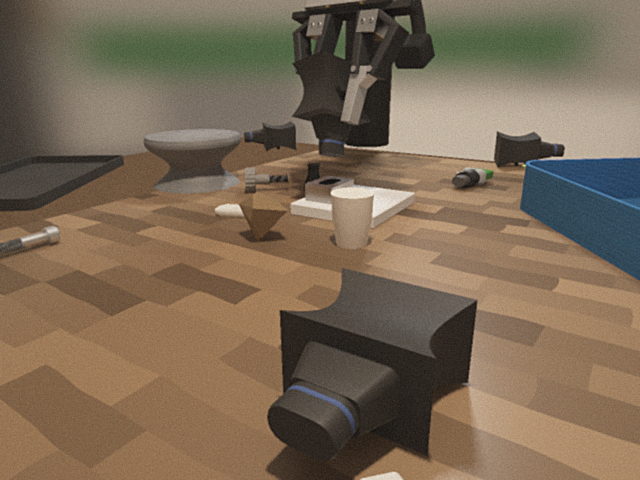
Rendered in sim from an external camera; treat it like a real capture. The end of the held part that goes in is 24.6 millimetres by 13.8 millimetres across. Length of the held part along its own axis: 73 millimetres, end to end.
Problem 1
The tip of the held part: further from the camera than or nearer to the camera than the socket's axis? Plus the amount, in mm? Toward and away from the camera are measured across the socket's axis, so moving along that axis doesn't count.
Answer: Can't tell exactly from this view: probably between 11.0 mm nearer and 5.0 mm further. A closer look or another angle would help.
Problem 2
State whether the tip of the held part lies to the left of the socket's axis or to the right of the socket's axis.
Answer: Right
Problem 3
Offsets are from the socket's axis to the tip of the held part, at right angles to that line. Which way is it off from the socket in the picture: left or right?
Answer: Right
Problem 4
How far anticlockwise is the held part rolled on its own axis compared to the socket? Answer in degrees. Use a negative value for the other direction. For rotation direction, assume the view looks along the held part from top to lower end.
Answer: -14
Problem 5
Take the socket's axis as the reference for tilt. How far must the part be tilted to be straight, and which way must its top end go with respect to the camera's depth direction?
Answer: 21 degrees, top end toward the camera
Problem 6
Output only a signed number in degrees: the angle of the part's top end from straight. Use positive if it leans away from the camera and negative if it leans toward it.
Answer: 21
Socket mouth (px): (329, 181)
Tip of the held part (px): (331, 154)
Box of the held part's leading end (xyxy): [319, 152, 343, 157]
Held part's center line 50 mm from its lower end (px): (331, 94)
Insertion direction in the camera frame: [0.01, 0.94, 0.34]
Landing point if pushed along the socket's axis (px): (331, 183)
